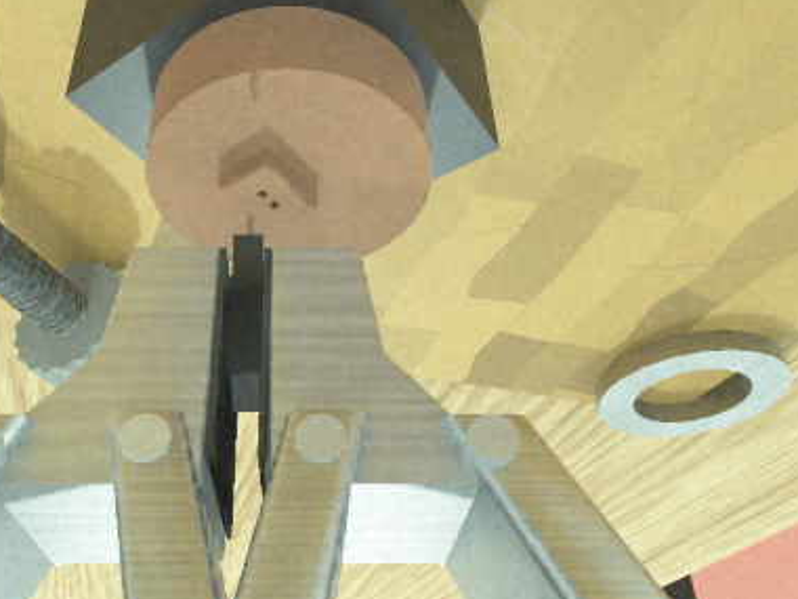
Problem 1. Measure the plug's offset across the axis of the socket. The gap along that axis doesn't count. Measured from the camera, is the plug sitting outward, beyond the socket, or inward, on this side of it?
Inward

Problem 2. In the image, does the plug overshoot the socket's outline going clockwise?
Yes.

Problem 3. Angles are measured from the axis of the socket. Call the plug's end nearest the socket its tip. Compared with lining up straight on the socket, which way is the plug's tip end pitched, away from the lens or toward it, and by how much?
Away from the lens, 13.7°

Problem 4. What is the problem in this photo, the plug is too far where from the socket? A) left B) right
A

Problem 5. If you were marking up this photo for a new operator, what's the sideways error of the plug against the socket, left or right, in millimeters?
Left, 2.2 mm
